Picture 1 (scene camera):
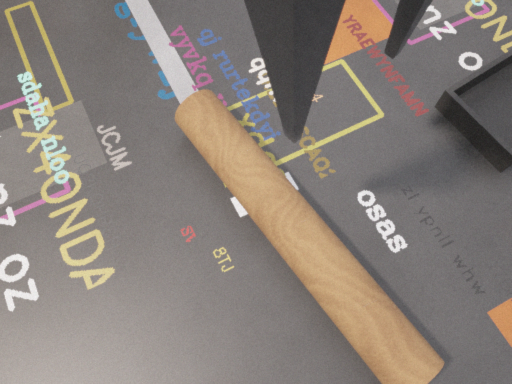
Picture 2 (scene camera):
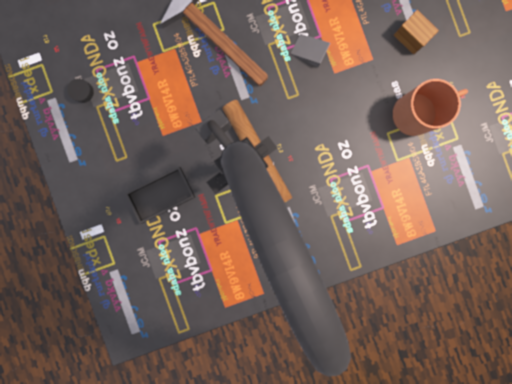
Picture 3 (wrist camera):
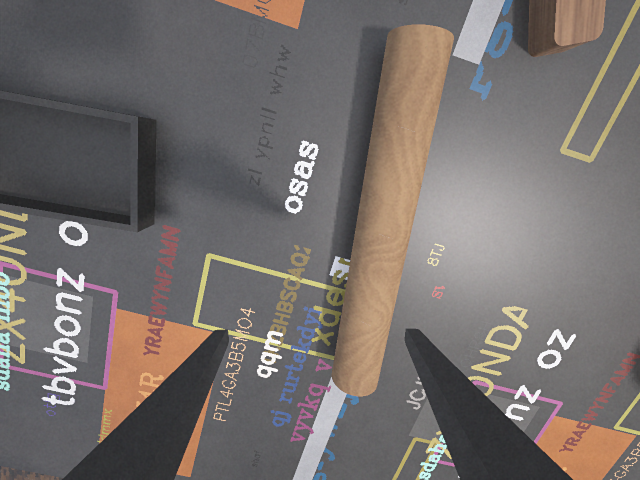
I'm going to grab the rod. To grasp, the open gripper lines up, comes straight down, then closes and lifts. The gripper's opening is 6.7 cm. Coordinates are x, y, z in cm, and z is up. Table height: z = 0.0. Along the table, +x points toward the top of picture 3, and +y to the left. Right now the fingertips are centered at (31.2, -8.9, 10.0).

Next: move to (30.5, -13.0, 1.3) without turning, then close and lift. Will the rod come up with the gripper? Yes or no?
Yes

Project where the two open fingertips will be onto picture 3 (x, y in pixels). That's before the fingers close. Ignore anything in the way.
(329, 265) and (429, 265)

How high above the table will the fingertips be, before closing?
1.3 cm

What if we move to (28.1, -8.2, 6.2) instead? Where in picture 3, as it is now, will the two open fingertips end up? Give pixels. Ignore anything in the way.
(242, 342) and (368, 342)
